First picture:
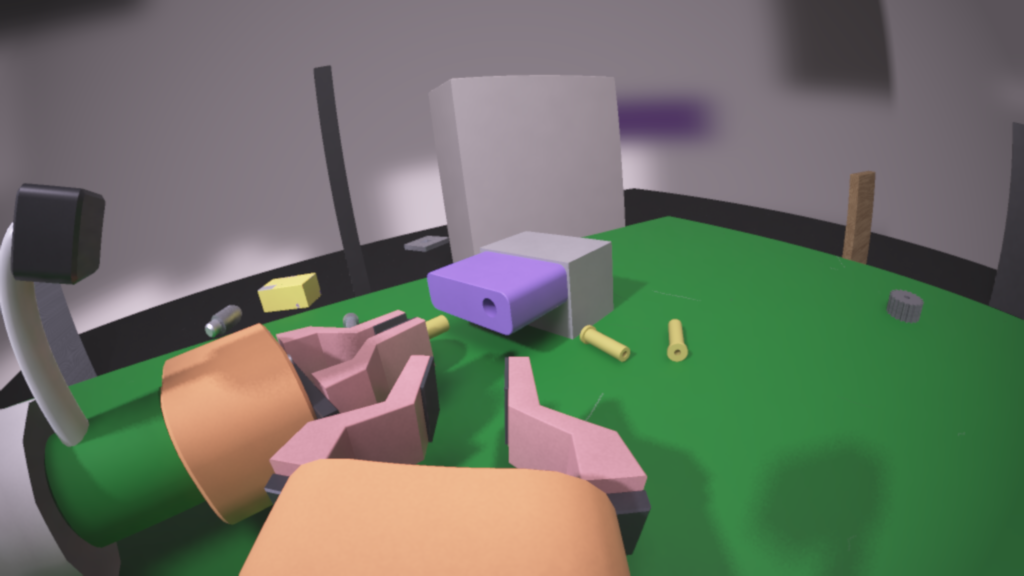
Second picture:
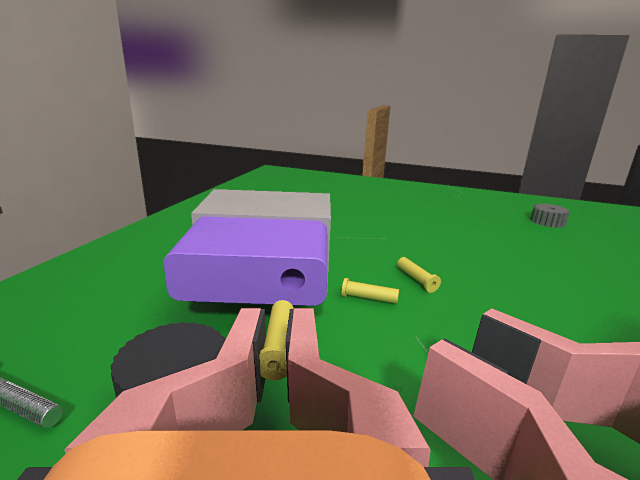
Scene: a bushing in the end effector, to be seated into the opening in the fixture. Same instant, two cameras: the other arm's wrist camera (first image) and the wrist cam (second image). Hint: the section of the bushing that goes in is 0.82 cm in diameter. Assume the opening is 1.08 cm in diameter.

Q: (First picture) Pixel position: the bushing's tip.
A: [444, 323]

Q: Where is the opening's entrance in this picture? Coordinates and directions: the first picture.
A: [489, 307]

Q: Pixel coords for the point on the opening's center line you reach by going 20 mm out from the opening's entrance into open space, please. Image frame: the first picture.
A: [459, 322]

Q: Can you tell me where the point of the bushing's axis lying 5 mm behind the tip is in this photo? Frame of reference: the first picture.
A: [435, 327]

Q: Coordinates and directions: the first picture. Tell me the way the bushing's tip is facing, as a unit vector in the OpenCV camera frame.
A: [0.69, -0.31, 0.66]

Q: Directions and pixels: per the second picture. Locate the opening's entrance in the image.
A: [292, 279]

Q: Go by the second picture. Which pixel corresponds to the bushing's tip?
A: [282, 309]

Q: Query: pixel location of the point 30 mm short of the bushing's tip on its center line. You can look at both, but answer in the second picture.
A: [274, 362]

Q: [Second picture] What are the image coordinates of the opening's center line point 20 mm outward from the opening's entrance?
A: [288, 304]

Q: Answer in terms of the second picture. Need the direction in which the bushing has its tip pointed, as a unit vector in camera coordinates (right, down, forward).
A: [0.00, -0.36, 0.93]

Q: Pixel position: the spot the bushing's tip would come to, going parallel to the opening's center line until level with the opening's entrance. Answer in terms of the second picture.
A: [289, 274]

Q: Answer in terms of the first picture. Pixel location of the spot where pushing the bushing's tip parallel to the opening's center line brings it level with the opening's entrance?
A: [486, 302]

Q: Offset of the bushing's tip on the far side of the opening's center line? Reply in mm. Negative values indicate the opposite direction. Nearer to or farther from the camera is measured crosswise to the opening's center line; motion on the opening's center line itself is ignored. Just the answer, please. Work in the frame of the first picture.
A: 0.2

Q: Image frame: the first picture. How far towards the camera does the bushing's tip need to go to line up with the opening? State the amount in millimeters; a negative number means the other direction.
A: 0.2
